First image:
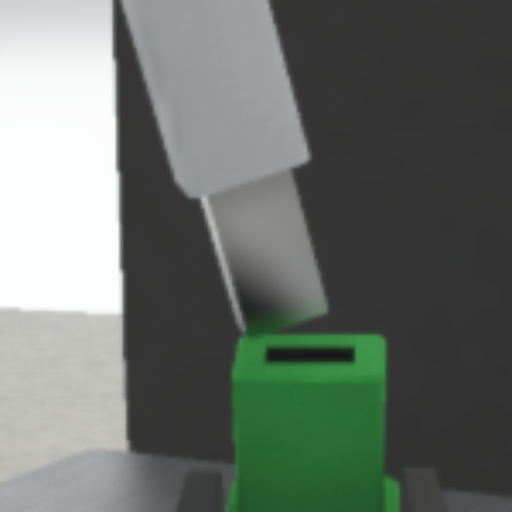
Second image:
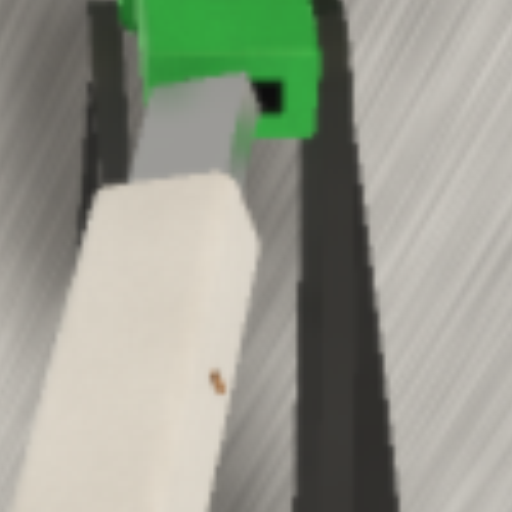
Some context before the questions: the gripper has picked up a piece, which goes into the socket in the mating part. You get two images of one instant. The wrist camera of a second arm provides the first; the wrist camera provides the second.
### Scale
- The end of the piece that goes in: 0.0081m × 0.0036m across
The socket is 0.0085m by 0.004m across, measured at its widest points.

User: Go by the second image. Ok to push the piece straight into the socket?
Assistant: Not yet. Tilt the piece's rear end 13 degrees right, pivoting on its tip. Roll it 20 degrees clockwise, as seen from its rear end. Shift the piece 2.2 mm right and 2.7 mm away from the camera. Then slide it straight in.
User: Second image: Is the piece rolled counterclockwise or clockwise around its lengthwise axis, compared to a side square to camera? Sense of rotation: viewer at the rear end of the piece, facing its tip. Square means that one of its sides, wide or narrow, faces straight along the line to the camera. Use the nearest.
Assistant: counterclockwise
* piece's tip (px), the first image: (283, 320)
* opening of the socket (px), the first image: (309, 354)
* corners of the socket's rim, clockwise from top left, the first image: (266, 345), (355, 345), (354, 364), (263, 363)
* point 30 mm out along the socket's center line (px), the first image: (302, 44)
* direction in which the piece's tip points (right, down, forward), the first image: [0.25, 0.83, 0.50]
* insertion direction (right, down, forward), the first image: [0.03, 0.85, 0.52]
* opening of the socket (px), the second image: (233, 98)
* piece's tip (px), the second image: (206, 94)
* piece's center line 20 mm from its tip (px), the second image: (168, 260)
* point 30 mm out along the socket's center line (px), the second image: (267, 356)
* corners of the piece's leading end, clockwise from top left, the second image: (155, 85), (245, 72), (257, 104), (168, 117)
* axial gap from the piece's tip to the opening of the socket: 2.5 mm
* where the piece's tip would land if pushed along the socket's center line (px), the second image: (204, 76)
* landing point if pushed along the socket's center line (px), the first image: (284, 343)
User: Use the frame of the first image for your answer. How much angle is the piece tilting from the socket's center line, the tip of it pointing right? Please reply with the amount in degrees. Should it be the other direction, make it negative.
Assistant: 13
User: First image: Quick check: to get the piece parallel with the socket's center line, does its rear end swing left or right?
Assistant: right
